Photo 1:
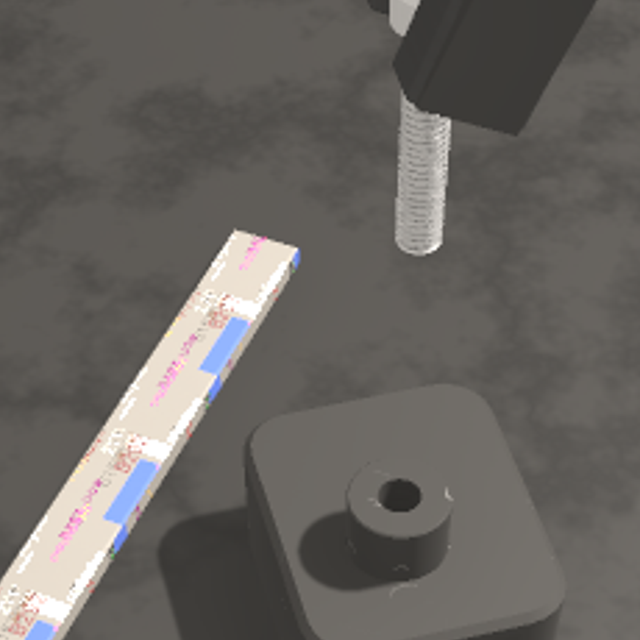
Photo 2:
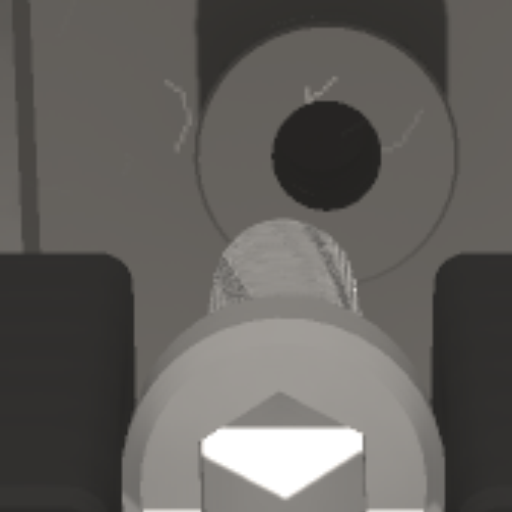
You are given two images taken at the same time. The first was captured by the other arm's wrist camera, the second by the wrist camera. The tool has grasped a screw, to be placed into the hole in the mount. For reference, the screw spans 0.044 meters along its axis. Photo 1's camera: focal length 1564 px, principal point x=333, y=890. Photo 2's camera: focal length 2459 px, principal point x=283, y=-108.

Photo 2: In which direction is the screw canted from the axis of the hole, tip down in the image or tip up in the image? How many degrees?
0°

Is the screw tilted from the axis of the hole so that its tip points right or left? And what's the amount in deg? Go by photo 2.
0°

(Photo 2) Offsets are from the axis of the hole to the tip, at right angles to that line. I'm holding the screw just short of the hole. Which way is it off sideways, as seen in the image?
Left.

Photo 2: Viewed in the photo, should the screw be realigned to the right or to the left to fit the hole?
Right

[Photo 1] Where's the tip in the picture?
x=418, y=239

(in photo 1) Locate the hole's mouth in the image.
x=399, y=495

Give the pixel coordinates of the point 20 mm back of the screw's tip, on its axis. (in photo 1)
x=424, y=131

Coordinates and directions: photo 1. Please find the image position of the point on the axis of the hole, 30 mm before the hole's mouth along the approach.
x=405, y=384

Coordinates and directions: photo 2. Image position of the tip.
x=283, y=287

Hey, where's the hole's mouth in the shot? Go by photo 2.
x=326, y=155

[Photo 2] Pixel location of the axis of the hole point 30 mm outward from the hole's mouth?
x=334, y=205

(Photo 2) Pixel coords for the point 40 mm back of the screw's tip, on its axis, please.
x=283, y=459

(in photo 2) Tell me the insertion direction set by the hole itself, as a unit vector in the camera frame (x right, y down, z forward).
[0.00, -0.01, 1.00]

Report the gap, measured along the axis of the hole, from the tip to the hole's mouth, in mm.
65 mm

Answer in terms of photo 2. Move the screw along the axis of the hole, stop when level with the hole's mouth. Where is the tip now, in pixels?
x=283, y=153

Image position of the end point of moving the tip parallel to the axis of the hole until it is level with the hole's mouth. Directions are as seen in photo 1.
x=402, y=508

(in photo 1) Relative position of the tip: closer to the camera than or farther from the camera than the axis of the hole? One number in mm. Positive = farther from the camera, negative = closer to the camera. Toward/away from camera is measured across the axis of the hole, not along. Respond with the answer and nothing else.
-3

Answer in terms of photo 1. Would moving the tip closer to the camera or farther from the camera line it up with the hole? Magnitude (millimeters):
farther, 3 mm
